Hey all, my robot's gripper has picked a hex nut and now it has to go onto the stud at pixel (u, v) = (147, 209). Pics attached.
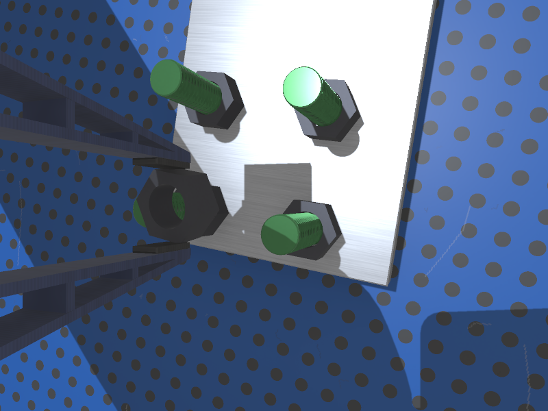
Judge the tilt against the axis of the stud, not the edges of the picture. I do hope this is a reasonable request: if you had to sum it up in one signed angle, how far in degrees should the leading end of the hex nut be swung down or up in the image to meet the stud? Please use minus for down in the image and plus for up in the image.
-8°

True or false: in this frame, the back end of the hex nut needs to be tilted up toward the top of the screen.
True

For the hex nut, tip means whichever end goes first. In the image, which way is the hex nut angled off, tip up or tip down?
Tip up

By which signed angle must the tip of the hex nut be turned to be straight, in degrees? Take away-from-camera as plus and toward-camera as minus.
+6°

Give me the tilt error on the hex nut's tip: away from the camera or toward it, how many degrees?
Toward the camera, 6°

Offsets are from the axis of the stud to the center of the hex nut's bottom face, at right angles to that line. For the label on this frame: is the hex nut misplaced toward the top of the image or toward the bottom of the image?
Top

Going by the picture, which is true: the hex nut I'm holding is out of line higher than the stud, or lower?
higher

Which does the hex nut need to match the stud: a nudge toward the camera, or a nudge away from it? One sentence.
It needs a nudge away from the camera.

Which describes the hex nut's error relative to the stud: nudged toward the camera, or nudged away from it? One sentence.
It's nudged toward the camera.

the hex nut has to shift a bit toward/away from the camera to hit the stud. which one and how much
away, 16.2 mm
